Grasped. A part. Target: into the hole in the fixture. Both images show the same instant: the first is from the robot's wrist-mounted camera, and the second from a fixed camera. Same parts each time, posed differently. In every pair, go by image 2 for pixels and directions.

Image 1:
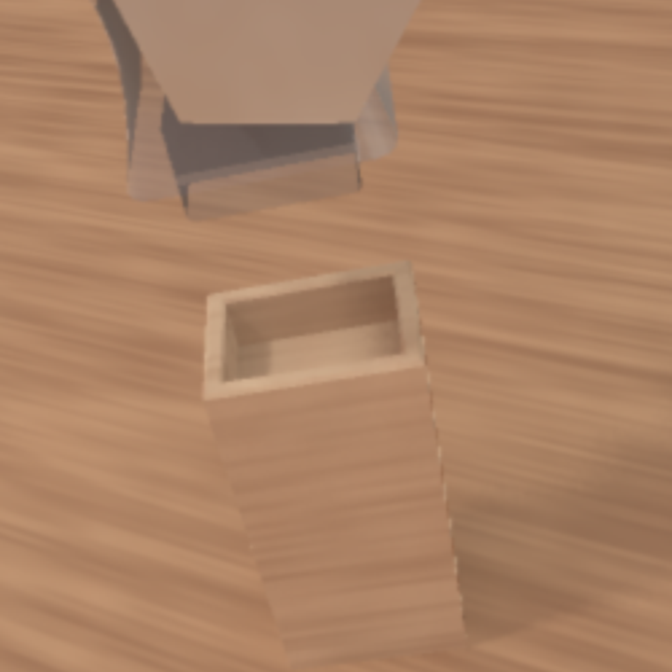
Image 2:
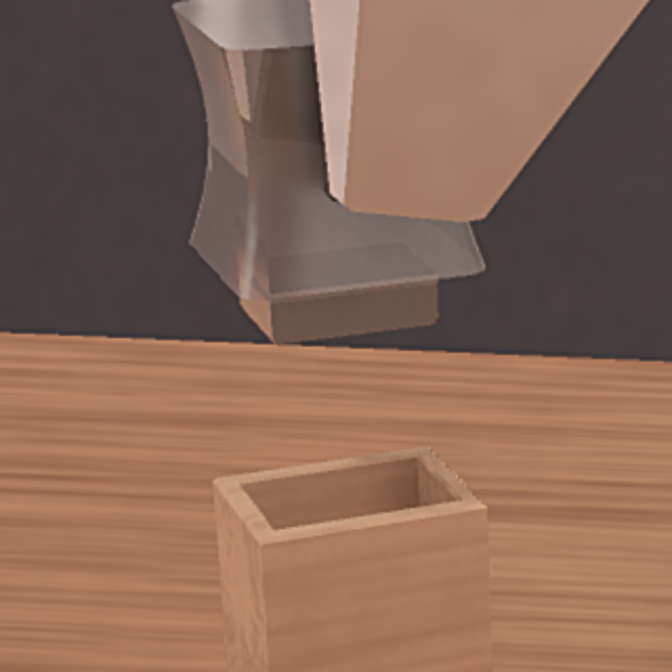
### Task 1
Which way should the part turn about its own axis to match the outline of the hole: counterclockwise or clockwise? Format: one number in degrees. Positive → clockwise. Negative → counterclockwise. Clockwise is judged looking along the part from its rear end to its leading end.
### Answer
0
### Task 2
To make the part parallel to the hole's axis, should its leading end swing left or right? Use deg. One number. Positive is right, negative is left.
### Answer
0
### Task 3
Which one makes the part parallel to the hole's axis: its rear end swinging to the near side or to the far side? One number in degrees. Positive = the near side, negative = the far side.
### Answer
0
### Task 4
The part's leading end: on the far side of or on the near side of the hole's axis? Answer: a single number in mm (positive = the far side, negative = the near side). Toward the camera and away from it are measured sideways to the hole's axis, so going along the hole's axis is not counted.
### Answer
0
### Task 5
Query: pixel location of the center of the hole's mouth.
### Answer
(348, 490)
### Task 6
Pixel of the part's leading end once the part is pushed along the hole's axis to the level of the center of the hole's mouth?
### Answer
(348, 490)

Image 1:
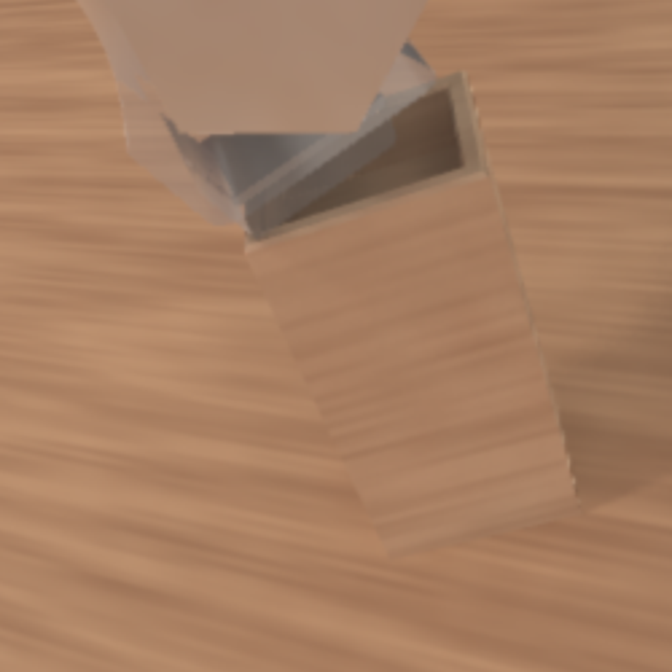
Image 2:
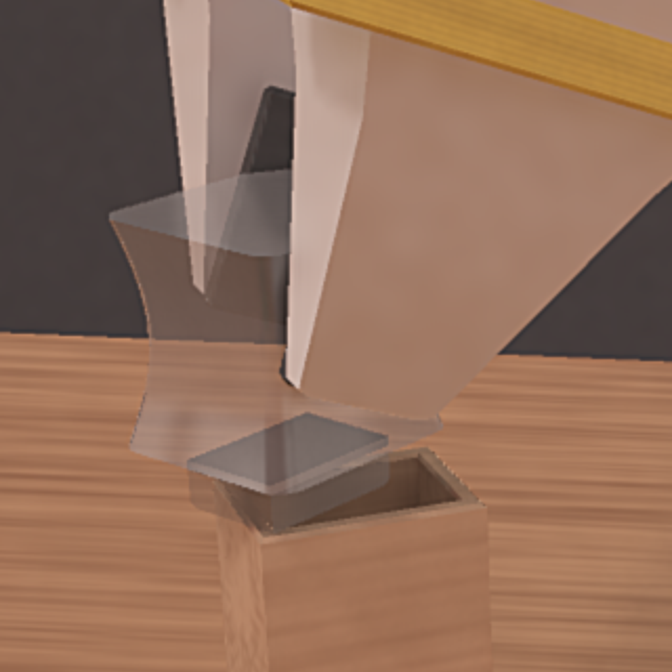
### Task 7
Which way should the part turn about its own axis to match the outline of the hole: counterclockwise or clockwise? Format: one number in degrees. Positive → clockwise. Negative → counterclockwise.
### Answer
30
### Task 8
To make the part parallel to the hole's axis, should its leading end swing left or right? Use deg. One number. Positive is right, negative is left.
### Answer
0
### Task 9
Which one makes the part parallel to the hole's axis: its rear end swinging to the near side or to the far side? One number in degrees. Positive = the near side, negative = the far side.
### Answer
0
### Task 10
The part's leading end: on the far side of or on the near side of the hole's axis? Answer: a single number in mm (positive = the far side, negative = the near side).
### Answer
-1
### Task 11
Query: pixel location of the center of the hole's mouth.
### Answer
(348, 490)
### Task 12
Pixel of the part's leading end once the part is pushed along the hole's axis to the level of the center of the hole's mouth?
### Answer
(292, 498)

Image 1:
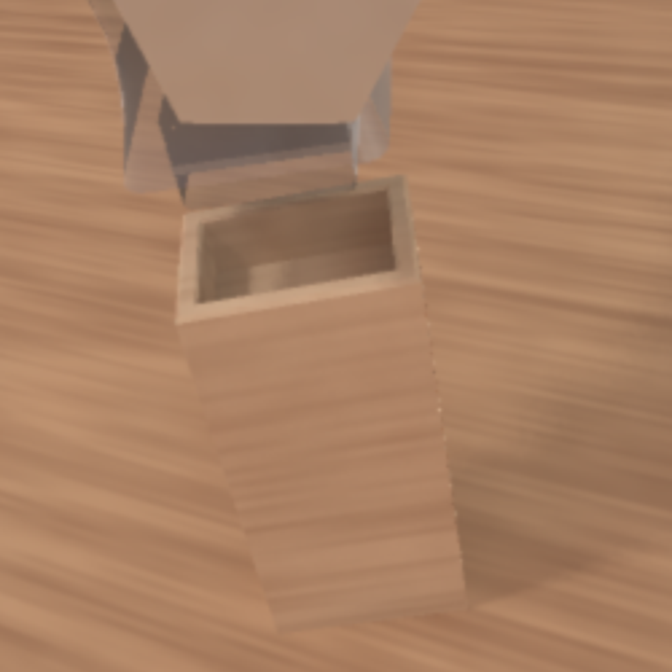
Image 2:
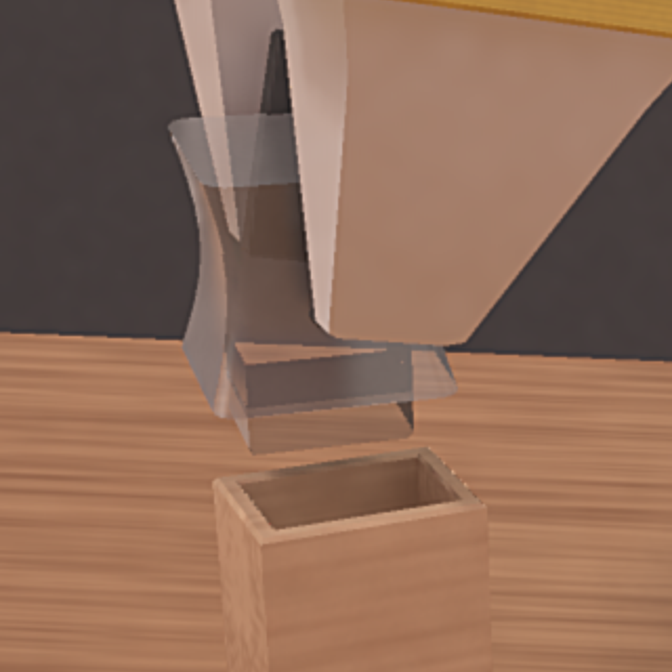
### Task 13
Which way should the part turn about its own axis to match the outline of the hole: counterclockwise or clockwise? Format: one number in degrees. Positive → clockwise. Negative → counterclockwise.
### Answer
-4
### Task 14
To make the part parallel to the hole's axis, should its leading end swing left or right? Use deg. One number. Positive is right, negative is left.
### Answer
1
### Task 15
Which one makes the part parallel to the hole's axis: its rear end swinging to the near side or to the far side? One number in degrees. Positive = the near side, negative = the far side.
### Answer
-3
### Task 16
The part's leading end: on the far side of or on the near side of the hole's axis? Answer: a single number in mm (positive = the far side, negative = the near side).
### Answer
5
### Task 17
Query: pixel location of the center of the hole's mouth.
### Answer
(348, 490)
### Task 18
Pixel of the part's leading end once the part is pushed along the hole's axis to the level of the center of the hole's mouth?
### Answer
(323, 471)

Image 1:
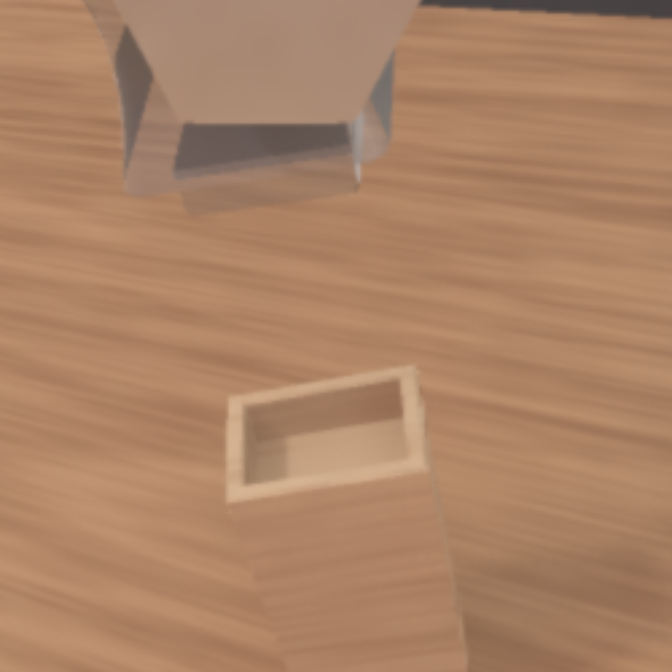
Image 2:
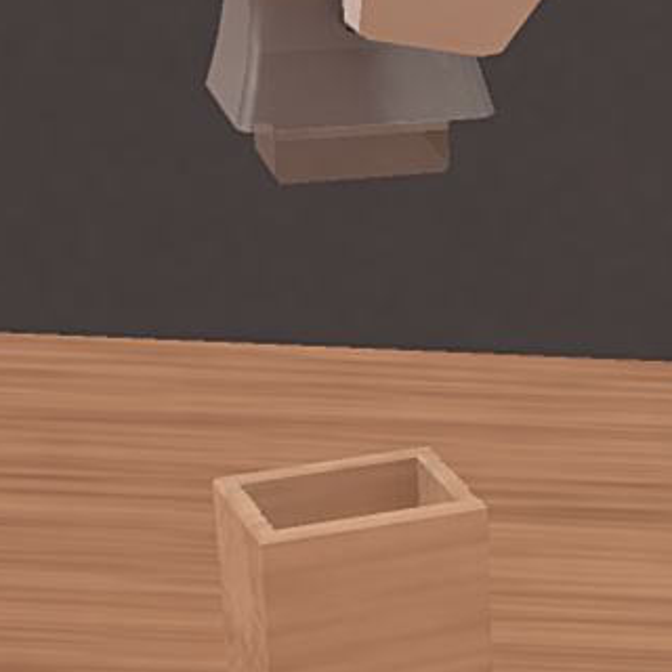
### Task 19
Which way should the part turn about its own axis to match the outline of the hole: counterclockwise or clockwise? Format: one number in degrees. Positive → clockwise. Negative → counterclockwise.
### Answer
-6
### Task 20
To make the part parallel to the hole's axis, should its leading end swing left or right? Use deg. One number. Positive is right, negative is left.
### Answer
0
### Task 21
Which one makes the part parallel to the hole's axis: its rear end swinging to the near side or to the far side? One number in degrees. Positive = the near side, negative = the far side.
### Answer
0
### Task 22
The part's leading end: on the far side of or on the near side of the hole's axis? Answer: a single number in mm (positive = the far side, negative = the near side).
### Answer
1
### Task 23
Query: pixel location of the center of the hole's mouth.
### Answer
(348, 490)
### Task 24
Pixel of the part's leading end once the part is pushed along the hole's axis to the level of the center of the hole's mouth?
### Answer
(367, 484)
